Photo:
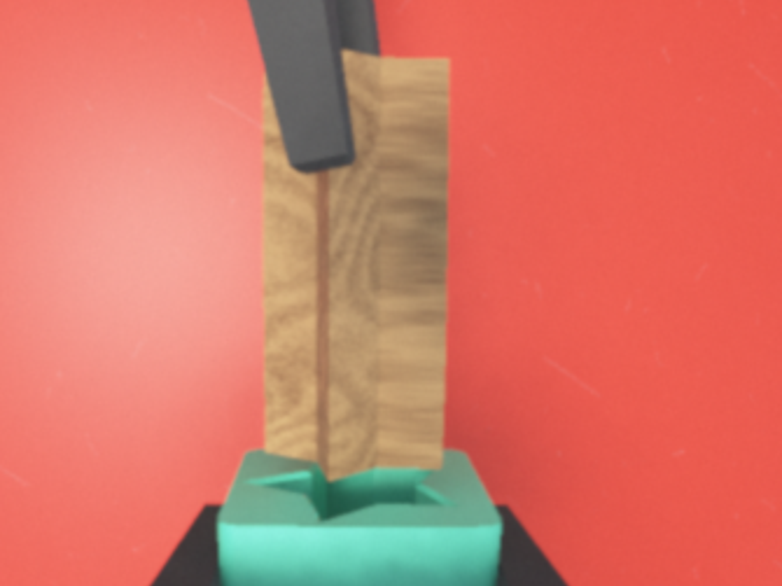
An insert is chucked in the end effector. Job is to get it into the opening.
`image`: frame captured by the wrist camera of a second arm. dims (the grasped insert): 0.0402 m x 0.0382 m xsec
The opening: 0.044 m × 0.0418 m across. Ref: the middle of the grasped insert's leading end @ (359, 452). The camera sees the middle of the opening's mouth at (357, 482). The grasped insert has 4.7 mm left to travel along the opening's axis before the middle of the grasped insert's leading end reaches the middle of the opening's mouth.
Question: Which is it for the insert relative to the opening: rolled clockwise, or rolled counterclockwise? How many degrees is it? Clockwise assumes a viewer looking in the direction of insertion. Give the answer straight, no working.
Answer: 0°
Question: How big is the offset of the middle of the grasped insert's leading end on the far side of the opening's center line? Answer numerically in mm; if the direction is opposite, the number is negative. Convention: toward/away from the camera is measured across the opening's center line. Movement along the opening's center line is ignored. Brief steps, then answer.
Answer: Tip at (359, 452), opening at (357, 482)
Gap along the axis ≈ 4.7 mm
Pushed straight in, it lands at (358, 472)
Its miss has a component of 10.4 px away from the camera
Scale that way ≈ 1.41 px/mm
Offset = 10.4 / 1.41 = 7.4 mm
Answer: 7.4
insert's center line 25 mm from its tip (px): (360, 342)
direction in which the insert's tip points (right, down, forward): [0.00, 0.98, 0.20]
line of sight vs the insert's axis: 74°
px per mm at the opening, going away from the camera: 1.5
